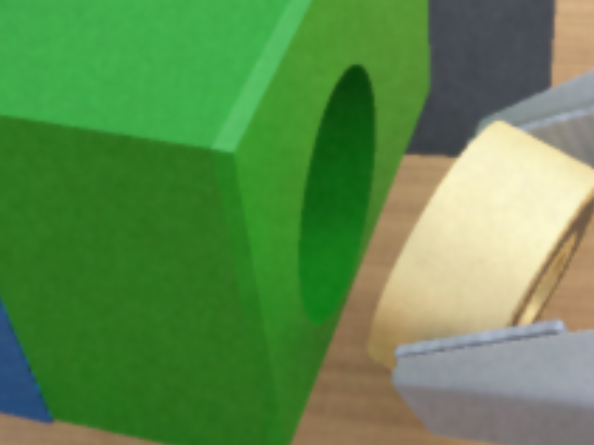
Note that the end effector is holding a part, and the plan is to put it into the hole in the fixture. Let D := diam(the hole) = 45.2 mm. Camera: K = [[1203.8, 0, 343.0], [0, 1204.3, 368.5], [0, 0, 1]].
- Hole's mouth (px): [340, 196]
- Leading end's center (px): [438, 242]
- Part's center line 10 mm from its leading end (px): [490, 271]
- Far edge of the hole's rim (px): [369, 203]
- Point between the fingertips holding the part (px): [451, 268]
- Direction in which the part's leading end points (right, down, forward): [-0.84, -0.50, 0.20]
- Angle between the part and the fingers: 43°
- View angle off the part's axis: 79°
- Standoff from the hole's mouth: 19 mm
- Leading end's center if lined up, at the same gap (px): [447, 214]
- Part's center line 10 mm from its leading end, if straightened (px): [497, 252]
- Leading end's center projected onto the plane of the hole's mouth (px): [329, 223]
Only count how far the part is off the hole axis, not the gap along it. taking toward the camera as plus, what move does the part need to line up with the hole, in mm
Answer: -5 mm
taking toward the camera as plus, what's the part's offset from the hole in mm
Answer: +5 mm
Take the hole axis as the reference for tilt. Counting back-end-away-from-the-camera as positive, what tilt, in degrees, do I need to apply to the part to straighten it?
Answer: 2 degrees
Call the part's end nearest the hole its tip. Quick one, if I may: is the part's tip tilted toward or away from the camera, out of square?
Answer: Away
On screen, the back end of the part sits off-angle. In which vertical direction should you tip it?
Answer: Up
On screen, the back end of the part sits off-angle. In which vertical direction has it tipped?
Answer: Down
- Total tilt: 19°
